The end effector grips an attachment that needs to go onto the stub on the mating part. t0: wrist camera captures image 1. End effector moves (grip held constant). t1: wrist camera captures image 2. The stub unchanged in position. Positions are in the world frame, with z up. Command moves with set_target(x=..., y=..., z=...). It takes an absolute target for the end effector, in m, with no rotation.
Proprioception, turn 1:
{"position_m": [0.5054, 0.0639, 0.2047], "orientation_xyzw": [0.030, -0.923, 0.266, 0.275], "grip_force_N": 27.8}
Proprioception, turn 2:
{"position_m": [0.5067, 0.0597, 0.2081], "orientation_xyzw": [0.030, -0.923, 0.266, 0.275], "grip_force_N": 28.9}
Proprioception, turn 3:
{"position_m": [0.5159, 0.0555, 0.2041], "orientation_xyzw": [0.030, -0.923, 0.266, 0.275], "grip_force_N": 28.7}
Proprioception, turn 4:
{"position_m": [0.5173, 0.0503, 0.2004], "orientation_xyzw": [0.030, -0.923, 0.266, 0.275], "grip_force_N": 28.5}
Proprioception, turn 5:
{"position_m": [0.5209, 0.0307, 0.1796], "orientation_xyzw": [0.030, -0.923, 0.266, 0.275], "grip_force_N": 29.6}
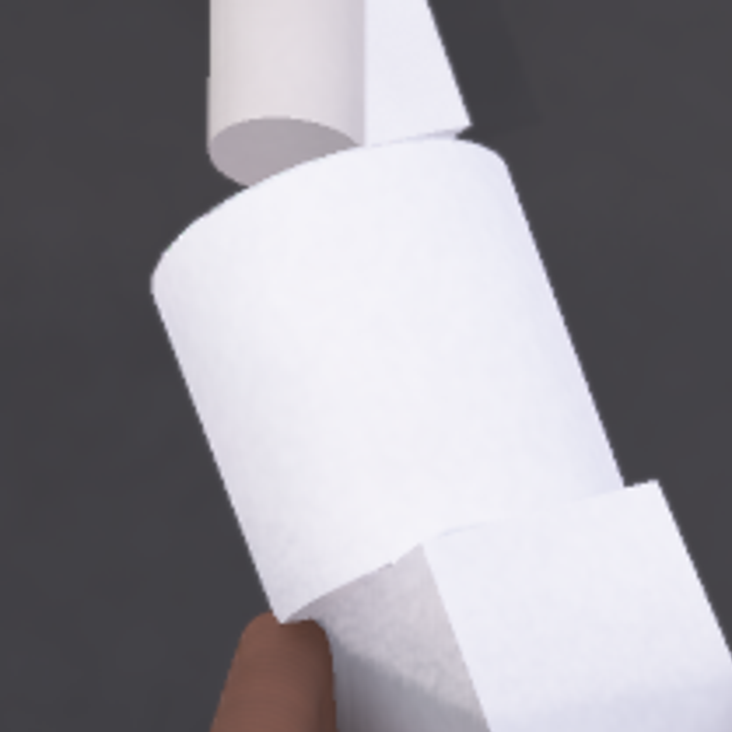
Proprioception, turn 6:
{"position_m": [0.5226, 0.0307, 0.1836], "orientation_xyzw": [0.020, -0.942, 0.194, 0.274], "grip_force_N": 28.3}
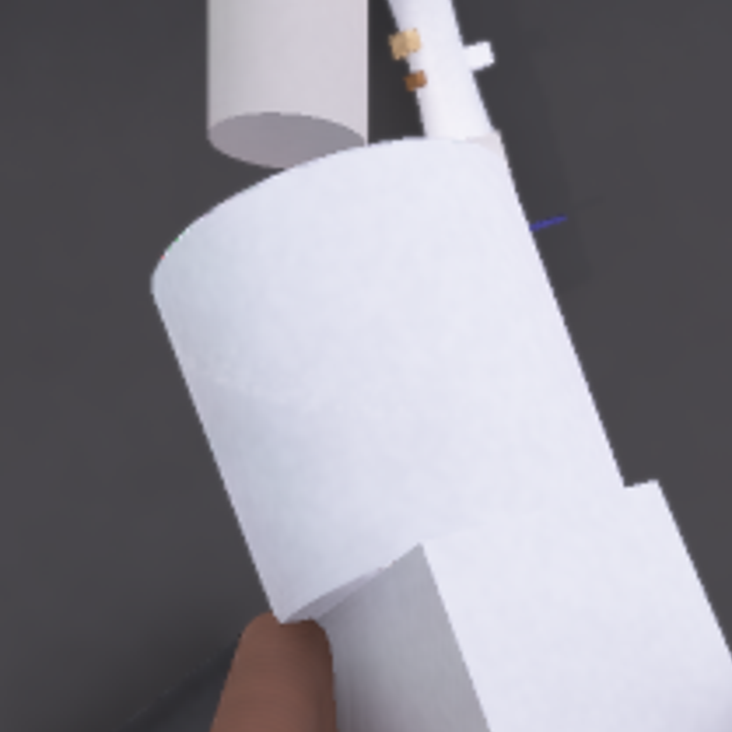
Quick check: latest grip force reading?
28.3 N
